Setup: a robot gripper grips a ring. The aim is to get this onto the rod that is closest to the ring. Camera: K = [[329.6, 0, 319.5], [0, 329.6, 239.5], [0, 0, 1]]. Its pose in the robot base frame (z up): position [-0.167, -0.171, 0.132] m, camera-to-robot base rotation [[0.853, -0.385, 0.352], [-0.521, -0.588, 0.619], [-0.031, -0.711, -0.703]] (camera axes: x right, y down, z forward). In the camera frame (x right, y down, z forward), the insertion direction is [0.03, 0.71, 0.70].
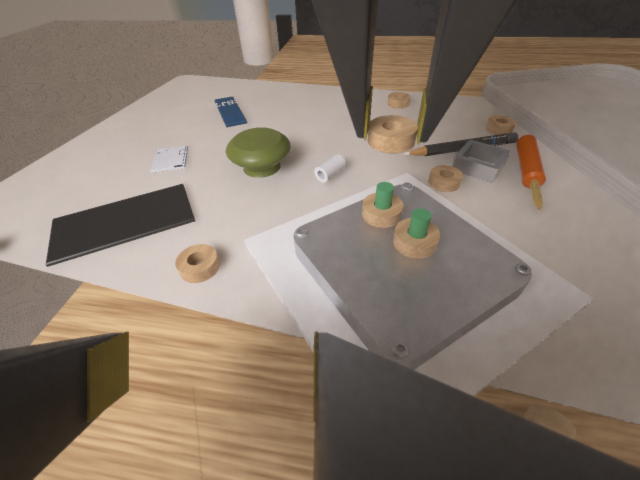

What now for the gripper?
It's lined up and straight, so guide it straight on.
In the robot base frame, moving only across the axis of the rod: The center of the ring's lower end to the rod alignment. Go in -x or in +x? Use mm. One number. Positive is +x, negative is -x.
0.0
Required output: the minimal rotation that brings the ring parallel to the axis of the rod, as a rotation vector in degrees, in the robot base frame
[0, 0, 0]
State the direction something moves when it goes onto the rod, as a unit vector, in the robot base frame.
[0.00, 0.00, -1.00]
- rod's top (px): (385, 186)
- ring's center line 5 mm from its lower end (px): (392, 131)
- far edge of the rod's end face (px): (385, 181)
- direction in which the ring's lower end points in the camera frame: [0.04, 0.71, 0.70]
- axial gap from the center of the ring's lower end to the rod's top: 24.3 mm
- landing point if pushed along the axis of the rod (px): (385, 186)
